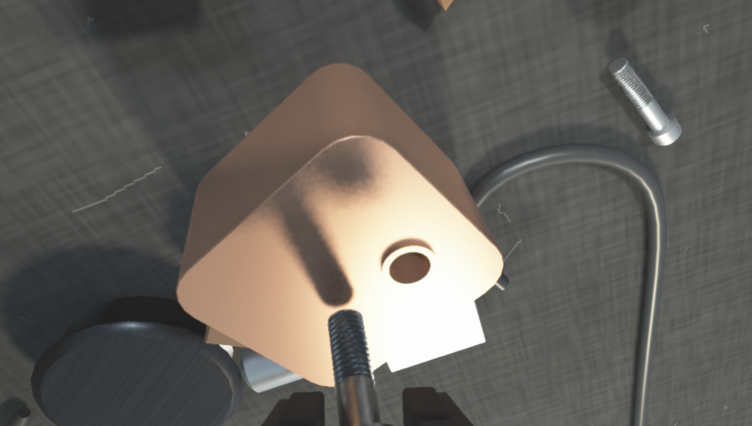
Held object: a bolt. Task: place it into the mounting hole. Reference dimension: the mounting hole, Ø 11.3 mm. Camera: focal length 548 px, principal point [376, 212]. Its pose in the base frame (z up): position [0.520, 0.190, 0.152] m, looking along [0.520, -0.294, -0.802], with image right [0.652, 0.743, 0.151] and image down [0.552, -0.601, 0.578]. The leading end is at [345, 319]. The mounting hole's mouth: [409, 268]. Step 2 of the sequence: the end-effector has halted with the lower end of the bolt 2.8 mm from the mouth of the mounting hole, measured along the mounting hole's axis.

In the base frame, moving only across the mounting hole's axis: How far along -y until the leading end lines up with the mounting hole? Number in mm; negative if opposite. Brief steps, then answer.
Move right ≈ 19.6 mm, along [0.53, 0.85, 0.00]
Move farther from the camera ≈ -10.3 mm, along [0.85, -0.53, 0.00]
y: 19.6 × 0.85 + -10.3 × -0.53 = 22.1 mm
Final answer: -22.1
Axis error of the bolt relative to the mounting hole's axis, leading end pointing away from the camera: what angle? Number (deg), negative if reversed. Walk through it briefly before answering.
Leading end at [345, 319]
20 mm back along its center line: [355, 386]
If it were straight, that would be at [354, 380]
The difference has a component of 7.0 px farther from the camera
At about 2.61 px/mm, that's 7.0 / 2.61 = 2.7 mm
Its back end leans asin(2.7 / 20) = 8° that way, so its leading end points closer to the camera
Final answer: -8
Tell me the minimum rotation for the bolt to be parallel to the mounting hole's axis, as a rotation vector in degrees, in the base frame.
[-5, -6, 0]
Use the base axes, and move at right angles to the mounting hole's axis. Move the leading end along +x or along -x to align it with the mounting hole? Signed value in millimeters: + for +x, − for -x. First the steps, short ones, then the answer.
Move right ≈ 19.6 mm, along [0.53, 0.85, 0.00]
Move farther from the camera ≈ -10.3 mm, along [0.85, -0.53, 0.00]
x: 19.6 × 0.53 + -10.3 × 0.85 = 1.6 mm
Final answer: +1.6
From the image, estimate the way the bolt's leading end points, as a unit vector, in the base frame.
[-0.11, 0.08, -0.99]
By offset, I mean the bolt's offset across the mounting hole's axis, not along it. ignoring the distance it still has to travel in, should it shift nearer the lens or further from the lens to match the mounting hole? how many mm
nearer the lens, 10.3 mm
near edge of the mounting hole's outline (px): [407, 252]
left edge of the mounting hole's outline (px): [388, 273]
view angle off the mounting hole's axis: 43°
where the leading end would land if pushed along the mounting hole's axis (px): [344, 311]
